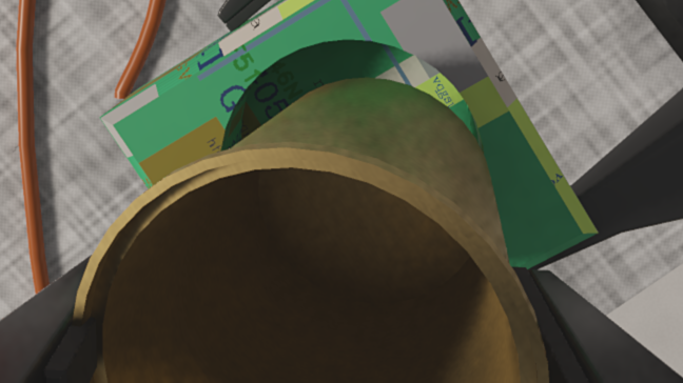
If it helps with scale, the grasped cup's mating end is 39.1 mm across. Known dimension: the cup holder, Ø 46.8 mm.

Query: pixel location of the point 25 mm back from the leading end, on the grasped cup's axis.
(345, 257)
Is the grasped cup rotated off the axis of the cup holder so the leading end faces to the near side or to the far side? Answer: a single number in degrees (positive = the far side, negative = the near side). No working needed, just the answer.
0
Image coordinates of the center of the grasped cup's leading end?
(369, 194)
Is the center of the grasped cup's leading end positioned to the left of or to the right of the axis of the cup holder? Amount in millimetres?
3.6 mm right
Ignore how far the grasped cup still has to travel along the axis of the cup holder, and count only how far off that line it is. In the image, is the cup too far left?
No
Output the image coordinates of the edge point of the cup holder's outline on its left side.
(220, 158)
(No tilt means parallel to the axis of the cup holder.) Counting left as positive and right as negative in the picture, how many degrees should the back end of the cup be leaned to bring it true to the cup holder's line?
-7°
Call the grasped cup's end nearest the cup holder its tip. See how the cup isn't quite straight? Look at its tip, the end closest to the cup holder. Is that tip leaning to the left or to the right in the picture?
Right
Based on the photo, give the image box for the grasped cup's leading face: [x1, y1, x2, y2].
[254, 78, 491, 305]
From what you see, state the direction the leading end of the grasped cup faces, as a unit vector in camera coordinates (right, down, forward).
[0.21, -0.18, 0.96]
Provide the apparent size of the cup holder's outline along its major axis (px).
264
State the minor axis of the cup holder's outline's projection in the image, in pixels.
250
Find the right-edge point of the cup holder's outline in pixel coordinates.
(483, 181)
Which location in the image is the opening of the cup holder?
(350, 169)
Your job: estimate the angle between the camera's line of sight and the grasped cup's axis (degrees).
21
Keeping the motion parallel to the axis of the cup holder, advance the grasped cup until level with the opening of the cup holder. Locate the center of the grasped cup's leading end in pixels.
(370, 172)
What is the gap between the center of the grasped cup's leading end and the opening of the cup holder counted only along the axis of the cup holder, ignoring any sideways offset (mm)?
11.2
